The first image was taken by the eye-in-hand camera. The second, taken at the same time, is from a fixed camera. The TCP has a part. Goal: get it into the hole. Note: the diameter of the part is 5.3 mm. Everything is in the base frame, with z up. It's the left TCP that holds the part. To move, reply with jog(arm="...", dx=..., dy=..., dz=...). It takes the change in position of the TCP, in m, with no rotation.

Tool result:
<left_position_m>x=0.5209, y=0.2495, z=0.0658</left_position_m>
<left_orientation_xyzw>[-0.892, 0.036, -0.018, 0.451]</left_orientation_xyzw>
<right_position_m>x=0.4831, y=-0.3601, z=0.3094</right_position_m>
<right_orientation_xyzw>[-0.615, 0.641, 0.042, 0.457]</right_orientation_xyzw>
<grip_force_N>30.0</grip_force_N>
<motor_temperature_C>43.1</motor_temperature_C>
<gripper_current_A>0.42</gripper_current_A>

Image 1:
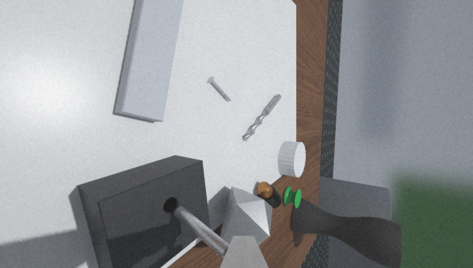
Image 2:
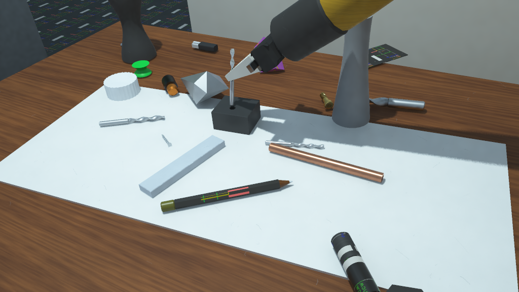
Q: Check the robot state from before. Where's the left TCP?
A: x=0.5209, y=0.2495, z=0.0658
